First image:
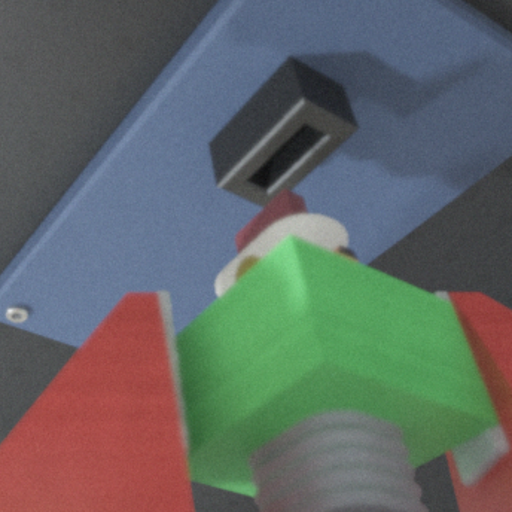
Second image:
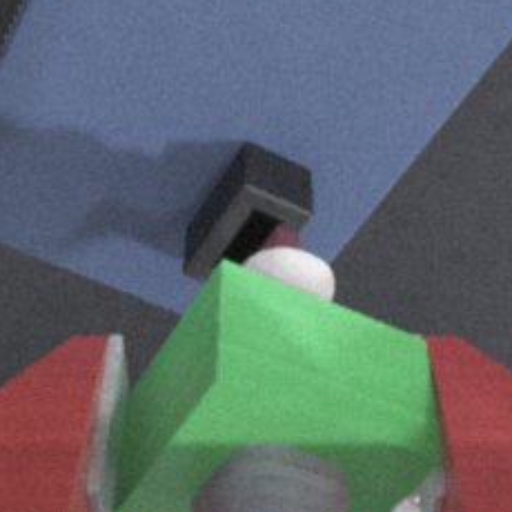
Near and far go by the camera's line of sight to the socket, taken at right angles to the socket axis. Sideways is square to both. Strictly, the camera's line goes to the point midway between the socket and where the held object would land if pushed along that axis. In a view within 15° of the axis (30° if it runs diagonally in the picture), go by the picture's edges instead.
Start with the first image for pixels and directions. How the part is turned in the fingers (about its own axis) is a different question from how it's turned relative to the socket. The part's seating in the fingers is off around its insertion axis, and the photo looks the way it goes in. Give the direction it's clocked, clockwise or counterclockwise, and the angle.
clockwise, 28°

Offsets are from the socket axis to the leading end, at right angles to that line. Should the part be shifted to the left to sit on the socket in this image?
No

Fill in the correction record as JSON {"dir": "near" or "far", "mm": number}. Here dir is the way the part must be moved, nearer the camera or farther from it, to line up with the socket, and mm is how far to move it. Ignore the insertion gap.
{"dir": "near", "mm": 2.7}

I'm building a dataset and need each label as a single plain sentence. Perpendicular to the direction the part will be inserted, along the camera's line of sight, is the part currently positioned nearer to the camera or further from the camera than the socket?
It is positioned further from the camera.

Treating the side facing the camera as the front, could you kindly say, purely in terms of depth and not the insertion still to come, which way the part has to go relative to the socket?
Toward the front
